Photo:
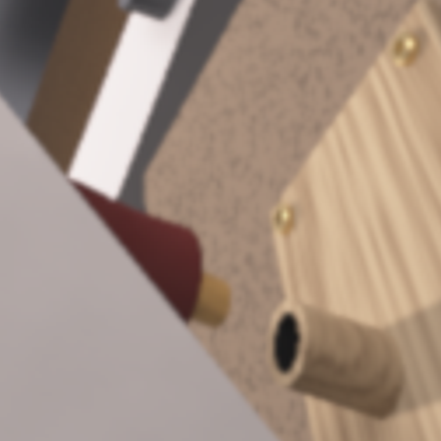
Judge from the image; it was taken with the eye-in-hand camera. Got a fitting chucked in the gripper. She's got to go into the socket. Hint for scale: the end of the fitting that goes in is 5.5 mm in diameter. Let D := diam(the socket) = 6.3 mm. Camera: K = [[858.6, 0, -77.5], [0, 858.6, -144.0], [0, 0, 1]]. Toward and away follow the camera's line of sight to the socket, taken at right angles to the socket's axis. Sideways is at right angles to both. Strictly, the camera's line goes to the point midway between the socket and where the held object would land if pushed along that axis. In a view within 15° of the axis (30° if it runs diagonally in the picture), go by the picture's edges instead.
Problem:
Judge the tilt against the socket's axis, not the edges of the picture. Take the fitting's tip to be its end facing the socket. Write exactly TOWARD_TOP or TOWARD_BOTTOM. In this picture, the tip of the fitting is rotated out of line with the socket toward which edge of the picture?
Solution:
TOWARD_BOTTOM
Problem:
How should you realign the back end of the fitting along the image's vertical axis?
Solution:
Tilt it down
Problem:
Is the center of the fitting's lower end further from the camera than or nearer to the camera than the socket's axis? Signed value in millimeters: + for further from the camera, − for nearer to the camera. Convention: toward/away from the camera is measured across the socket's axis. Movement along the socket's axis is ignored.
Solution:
-3.5
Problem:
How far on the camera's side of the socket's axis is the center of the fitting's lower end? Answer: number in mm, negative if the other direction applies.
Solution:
+3.5
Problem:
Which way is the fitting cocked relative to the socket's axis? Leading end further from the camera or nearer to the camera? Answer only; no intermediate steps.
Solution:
Further
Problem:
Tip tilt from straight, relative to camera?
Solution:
8.3° away from the camera.
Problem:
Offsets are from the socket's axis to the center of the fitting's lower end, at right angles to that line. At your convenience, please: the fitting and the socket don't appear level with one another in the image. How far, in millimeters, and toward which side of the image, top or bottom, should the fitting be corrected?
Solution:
Toward the bottom, 1.6 mm
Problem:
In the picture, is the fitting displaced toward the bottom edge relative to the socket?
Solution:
No
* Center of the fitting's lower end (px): (218, 304)
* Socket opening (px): (286, 342)
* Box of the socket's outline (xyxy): [273, 313, 299, 371]
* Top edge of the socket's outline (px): (289, 313)
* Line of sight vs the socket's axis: 64.6°
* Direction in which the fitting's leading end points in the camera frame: [0.91, 0.41, 0.06]
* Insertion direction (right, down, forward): [0.95, 0.30, -0.05]
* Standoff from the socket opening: 10.0 mm
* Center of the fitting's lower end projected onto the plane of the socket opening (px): (302, 331)
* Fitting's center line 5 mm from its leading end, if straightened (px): (177, 290)
